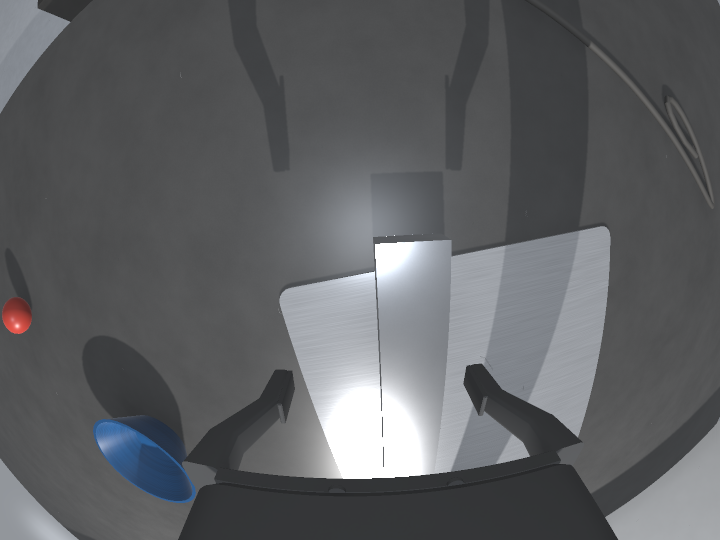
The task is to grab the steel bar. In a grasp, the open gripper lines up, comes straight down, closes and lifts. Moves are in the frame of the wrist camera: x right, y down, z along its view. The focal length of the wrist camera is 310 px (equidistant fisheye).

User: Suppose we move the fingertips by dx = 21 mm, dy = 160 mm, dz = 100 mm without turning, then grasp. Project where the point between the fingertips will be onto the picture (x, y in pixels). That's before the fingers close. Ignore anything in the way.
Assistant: [392, 492]

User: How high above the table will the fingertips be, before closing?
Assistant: 11 mm

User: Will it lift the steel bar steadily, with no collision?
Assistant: No.

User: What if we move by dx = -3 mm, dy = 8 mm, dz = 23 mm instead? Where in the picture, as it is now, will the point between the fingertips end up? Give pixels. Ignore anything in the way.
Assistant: [373, 378]

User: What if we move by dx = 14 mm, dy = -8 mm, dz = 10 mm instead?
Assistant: [408, 357]

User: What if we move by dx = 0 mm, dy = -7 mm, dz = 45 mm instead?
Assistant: [376, 343]

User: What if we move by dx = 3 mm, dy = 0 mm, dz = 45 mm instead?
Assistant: [380, 354]
